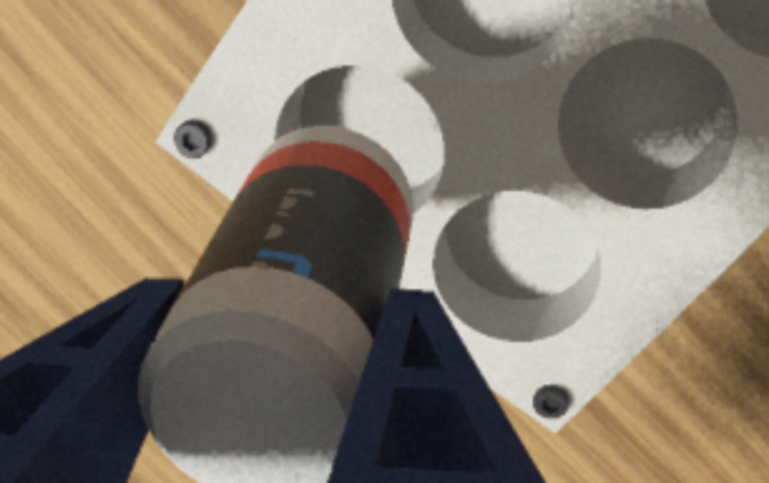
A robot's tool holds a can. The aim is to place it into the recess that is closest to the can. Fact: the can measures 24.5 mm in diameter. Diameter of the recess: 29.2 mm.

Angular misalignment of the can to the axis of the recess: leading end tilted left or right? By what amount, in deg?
4° left
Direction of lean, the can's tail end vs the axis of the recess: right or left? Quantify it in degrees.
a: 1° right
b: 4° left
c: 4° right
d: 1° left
c
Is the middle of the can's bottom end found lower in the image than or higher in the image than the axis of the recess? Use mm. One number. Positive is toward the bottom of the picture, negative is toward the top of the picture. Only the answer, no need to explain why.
-0.7
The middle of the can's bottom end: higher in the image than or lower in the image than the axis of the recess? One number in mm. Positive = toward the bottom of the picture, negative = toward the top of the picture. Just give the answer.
-0.7
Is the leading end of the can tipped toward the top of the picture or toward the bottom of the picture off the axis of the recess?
Up
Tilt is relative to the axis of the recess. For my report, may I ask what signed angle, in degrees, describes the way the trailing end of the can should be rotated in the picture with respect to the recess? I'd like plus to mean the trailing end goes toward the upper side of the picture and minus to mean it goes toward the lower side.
+2°
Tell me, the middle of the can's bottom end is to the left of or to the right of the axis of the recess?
Right
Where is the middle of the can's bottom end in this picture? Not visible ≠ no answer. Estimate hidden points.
[331, 199]
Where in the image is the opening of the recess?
[357, 149]
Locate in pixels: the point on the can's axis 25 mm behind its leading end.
[298, 286]
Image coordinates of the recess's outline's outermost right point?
[443, 150]
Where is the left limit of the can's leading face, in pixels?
[263, 200]
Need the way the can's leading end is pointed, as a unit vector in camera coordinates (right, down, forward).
[-0.01, -0.46, 0.89]
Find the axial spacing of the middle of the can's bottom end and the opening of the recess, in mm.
23.1
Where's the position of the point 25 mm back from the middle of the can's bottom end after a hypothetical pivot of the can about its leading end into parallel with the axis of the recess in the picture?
[282, 279]
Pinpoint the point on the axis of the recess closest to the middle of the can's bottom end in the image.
[322, 204]
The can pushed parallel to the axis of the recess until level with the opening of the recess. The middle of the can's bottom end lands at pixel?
[365, 145]
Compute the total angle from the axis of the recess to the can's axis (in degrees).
5
